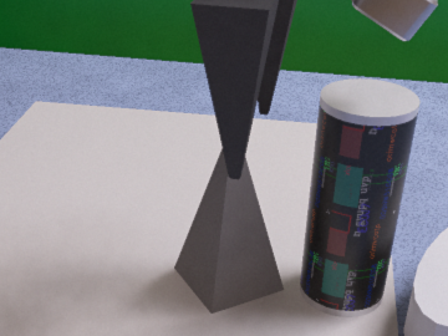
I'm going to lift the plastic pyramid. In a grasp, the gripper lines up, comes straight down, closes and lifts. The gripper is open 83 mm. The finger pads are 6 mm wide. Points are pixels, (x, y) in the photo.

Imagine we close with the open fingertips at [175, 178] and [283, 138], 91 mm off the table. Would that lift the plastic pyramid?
Yes.
